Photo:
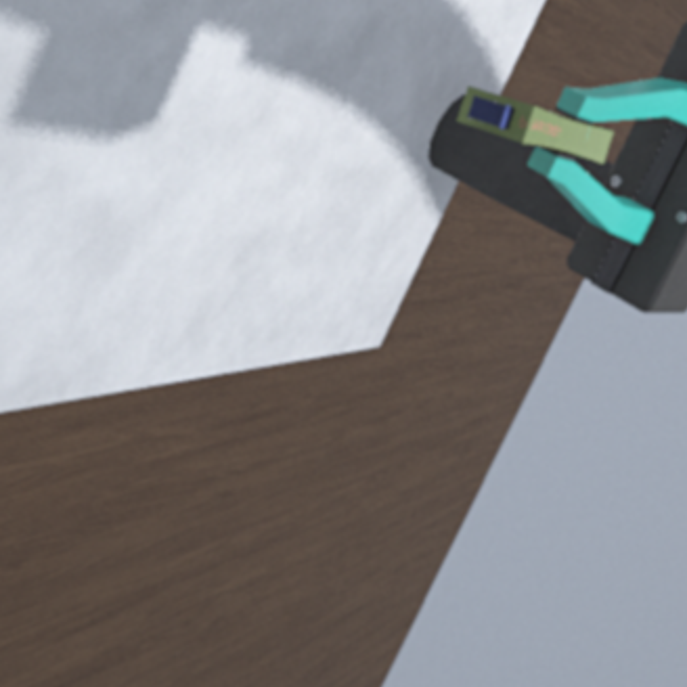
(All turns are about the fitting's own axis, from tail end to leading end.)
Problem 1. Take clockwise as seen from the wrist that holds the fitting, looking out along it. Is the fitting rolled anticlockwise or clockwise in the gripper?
clockwise
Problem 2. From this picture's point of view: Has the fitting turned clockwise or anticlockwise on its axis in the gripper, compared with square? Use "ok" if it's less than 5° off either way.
anticlockwise
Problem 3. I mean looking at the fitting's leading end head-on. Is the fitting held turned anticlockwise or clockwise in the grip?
anticlockwise
